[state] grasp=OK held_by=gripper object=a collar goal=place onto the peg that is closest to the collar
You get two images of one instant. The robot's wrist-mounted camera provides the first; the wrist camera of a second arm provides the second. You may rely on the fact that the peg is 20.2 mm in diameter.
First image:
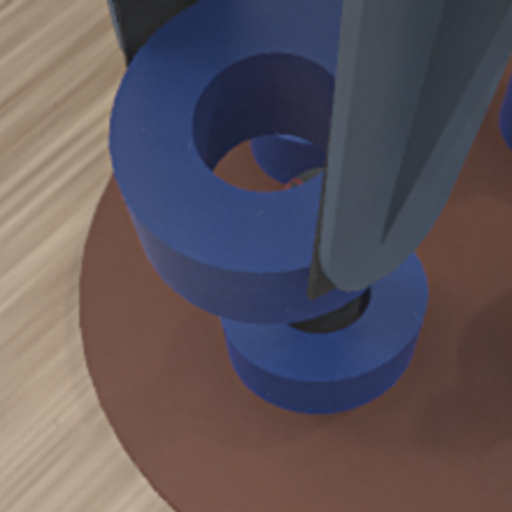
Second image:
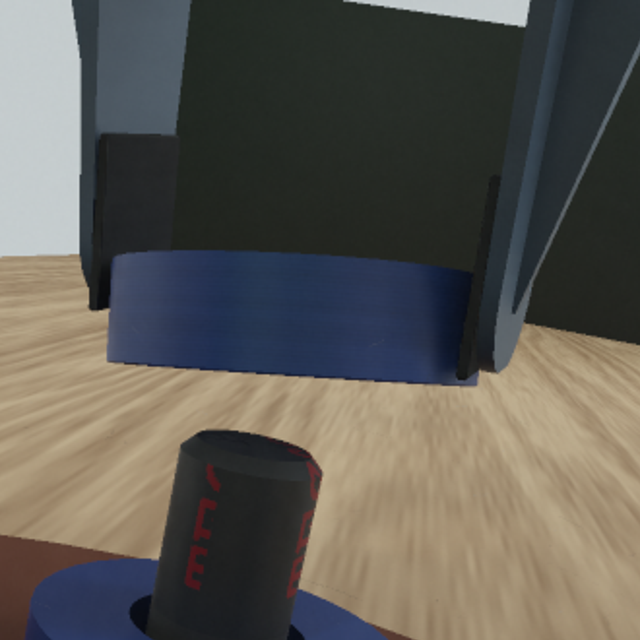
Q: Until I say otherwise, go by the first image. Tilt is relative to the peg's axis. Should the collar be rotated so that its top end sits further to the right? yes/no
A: no
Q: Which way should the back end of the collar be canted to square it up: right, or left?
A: It should be canted left.
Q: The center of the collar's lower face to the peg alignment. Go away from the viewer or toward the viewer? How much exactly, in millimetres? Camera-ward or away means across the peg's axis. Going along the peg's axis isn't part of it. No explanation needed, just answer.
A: Away, 10 mm
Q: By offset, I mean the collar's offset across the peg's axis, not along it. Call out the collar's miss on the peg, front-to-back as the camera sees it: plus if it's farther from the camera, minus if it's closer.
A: -10 mm
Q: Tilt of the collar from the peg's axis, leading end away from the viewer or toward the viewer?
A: Away
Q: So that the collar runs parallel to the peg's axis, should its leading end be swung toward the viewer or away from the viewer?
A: Toward
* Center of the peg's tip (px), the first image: (323, 194)
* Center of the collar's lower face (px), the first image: (273, 194)
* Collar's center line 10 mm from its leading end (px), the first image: (271, 148)
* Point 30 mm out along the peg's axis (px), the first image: (327, 16)
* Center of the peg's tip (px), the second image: (254, 444)
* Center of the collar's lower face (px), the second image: (288, 374)
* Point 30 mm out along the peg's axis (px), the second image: (298, 226)
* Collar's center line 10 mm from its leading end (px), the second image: (293, 306)
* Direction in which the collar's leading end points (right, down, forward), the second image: [-0.06, 0.99, 0.10]
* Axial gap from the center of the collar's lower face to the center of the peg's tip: 9 mm
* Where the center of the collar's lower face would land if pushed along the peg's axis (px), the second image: (276, 430)
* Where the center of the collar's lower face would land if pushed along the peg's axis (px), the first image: (275, 233)
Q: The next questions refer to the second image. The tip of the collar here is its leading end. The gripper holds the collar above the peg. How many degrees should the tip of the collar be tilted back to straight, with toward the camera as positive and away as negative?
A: -7°
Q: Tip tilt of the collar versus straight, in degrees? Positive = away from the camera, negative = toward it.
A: -7°
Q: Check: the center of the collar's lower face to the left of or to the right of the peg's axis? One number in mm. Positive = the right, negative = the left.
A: 3
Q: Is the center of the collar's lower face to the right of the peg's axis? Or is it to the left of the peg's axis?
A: Right
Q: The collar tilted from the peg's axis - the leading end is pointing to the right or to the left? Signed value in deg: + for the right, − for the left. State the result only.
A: 7
